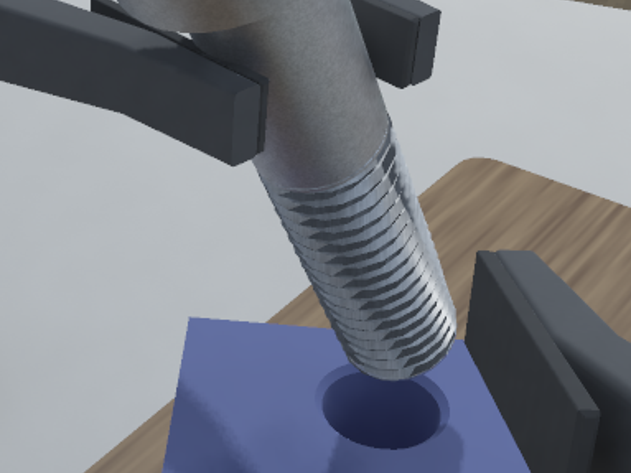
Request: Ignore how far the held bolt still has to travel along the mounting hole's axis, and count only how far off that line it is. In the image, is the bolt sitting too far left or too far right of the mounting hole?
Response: Right
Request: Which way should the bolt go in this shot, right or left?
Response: It should go left.
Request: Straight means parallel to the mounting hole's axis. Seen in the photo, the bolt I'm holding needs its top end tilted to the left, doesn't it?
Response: No
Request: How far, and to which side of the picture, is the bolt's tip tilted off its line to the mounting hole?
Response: 16° to the right
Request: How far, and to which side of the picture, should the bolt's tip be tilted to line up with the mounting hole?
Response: 16° to the left
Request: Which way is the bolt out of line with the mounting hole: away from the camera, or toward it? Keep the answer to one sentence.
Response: It is out of line away from the camera.
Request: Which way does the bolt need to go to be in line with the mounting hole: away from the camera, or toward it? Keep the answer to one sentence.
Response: It needs to go toward the camera.
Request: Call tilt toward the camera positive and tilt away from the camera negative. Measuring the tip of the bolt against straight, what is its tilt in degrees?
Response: -24°
